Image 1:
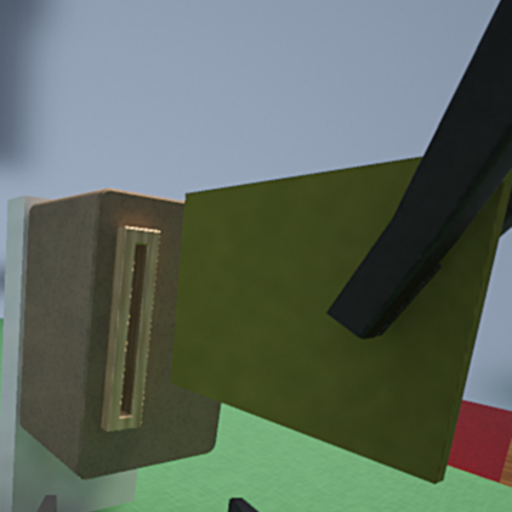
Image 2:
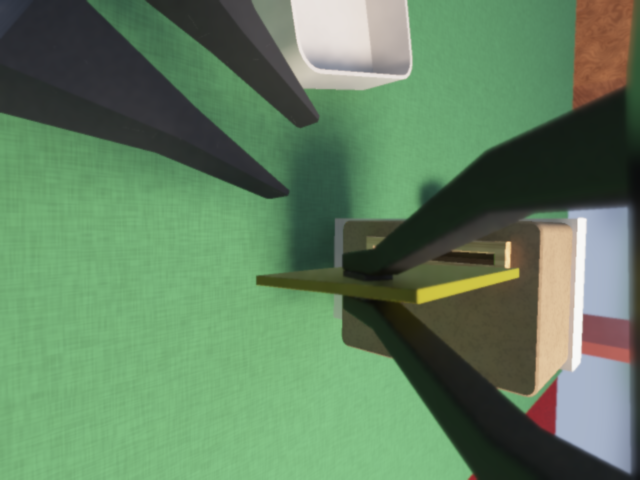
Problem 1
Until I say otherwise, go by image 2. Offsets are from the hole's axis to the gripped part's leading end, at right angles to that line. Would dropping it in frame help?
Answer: No
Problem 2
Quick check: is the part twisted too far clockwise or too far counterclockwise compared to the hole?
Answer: counterclockwise
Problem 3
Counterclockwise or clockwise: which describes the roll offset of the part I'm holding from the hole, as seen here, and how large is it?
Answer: Counterclockwise, 3°.
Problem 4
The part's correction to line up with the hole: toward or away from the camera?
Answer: Away
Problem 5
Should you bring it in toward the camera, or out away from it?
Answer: Out away from it
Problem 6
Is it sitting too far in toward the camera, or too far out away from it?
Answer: Too far in toward the camera
